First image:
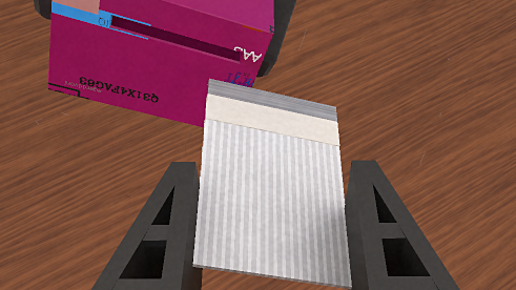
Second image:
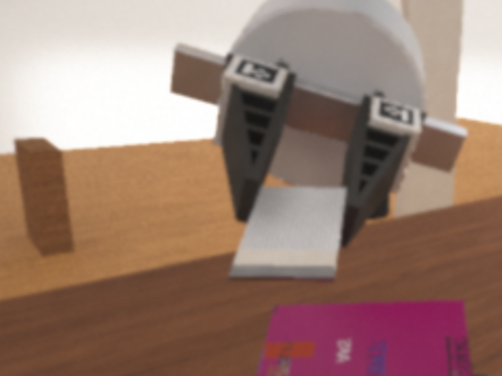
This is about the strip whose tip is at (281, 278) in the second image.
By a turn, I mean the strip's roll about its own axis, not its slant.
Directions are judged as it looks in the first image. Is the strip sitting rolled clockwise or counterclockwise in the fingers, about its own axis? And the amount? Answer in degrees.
16 degrees clockwise

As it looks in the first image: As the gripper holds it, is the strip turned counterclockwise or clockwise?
clockwise
